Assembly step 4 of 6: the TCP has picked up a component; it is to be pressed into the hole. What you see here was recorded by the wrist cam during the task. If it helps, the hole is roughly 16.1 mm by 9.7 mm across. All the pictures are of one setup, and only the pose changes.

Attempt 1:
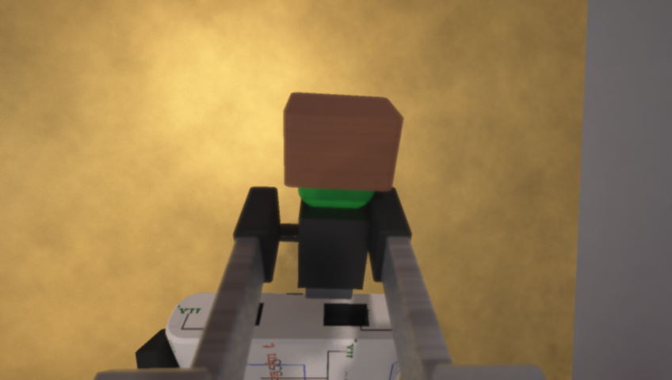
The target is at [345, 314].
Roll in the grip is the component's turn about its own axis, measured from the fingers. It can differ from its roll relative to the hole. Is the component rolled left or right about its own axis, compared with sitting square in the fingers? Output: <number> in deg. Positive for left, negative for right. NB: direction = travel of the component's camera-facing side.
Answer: 0

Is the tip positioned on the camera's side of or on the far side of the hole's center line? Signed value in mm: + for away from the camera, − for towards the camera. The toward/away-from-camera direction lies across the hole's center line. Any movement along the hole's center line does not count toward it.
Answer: 2.8

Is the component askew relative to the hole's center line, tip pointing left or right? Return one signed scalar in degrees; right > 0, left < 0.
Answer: -2

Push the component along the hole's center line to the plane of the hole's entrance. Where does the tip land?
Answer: [328, 307]

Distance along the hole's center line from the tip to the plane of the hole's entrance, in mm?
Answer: 9.5 mm

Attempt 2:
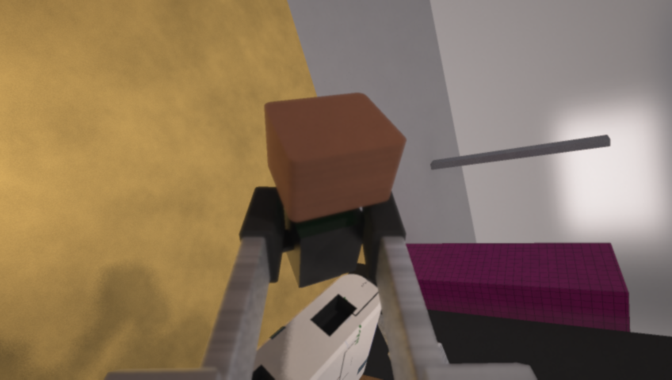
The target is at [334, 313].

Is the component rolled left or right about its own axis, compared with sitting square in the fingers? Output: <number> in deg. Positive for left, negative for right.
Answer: -21

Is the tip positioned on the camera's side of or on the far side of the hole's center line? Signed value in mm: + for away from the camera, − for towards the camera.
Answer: 8.5

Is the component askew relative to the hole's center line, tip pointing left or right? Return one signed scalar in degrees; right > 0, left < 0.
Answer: -1

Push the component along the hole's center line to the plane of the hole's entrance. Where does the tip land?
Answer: [315, 292]

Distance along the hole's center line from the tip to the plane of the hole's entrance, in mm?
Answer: 12.3 mm

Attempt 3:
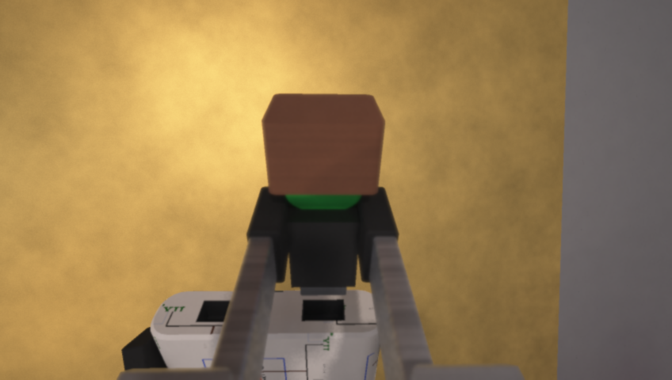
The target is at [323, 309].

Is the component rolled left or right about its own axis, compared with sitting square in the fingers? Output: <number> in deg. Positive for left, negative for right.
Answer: 0

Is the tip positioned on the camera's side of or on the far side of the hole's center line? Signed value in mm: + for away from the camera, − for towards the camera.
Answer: 0.0

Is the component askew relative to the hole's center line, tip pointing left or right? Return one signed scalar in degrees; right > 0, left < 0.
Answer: 0

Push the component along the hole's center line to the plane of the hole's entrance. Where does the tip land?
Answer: [323, 309]

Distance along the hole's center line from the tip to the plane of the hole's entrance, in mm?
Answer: 13.3 mm

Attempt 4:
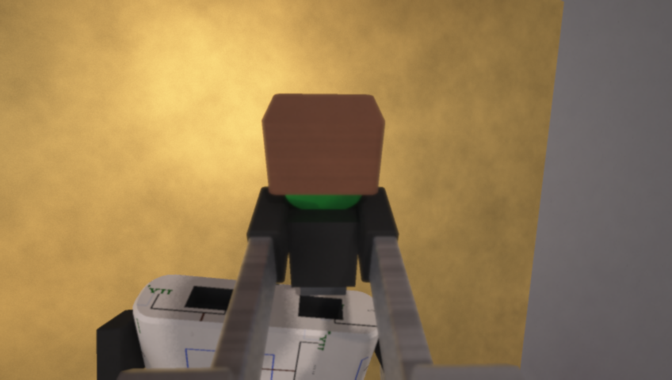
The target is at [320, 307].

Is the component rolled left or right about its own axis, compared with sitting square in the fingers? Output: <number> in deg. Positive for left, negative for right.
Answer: 0

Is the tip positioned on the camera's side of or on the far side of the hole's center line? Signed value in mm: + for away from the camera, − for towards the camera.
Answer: 2.6

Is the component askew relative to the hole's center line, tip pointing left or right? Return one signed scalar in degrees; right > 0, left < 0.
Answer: 8

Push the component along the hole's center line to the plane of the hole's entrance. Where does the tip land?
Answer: [320, 301]

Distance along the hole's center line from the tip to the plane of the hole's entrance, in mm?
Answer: 8.2 mm

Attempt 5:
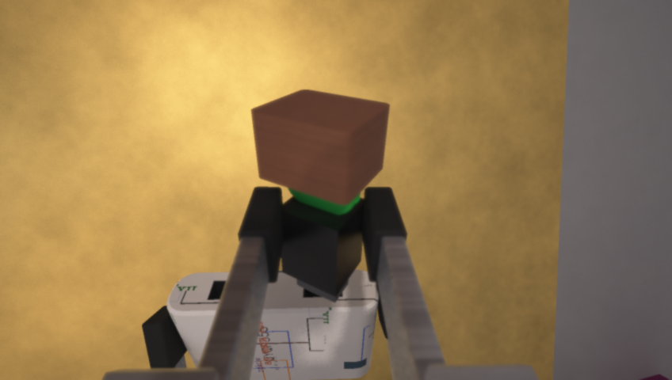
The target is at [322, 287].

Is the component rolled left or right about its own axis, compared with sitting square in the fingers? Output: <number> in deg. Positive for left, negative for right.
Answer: 31

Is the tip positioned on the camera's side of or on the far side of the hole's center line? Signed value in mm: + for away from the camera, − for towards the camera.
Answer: -11.7

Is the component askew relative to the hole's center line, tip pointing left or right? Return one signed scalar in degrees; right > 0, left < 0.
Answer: -1

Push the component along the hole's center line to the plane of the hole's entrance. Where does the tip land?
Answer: [323, 312]

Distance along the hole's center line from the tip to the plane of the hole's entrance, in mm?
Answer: 15.5 mm

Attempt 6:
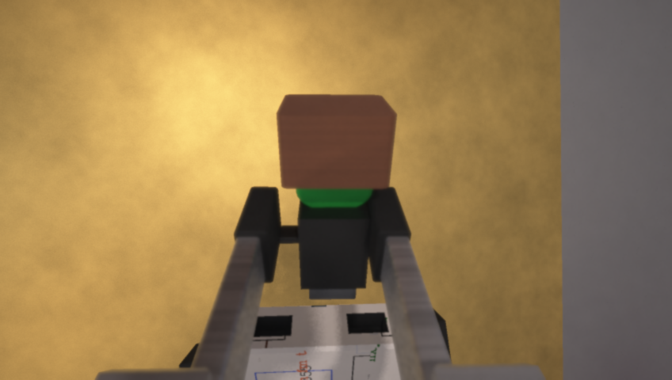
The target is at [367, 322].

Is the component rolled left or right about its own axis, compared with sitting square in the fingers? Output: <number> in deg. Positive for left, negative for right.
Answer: 0

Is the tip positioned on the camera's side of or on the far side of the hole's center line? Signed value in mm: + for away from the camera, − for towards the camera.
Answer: -6.9

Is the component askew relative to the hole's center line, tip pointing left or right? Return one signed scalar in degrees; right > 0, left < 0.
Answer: 0

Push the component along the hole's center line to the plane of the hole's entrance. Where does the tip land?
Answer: [331, 334]

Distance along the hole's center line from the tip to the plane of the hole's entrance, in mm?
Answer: 24.2 mm

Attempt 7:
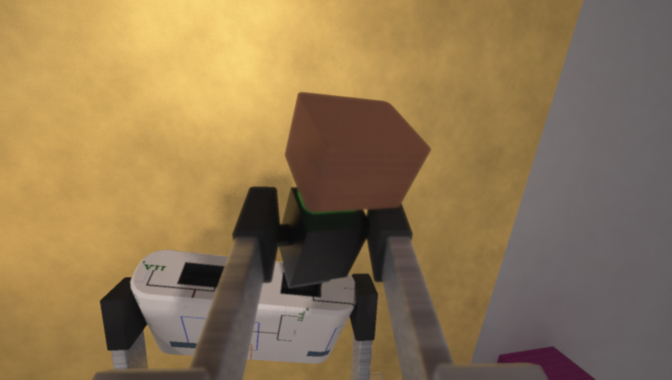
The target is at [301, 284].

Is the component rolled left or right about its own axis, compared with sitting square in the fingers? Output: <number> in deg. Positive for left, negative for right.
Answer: -19

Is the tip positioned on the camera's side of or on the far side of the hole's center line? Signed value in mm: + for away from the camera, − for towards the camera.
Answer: -3.3

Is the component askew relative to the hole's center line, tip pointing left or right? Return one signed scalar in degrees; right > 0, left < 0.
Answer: -4

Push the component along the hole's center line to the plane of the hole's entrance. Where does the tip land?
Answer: [301, 292]

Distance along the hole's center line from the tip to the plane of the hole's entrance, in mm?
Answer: 13.0 mm

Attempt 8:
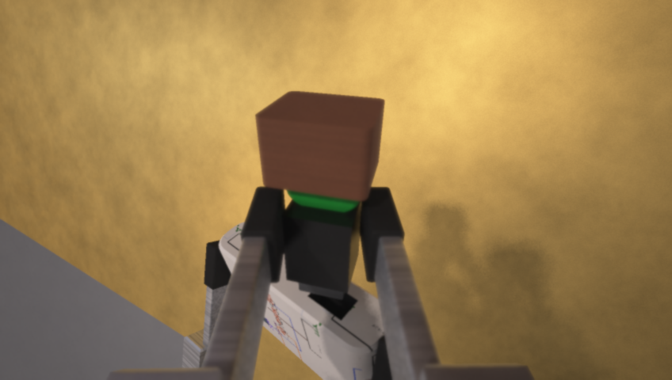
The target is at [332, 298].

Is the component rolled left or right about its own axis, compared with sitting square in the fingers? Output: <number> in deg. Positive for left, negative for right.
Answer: 16

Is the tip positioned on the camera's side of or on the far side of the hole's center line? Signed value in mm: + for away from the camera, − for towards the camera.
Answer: 2.5

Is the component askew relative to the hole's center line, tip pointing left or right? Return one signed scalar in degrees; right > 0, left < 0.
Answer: -8

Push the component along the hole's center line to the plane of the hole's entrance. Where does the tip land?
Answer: [325, 293]

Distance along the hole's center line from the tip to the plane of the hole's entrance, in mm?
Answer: 5.0 mm
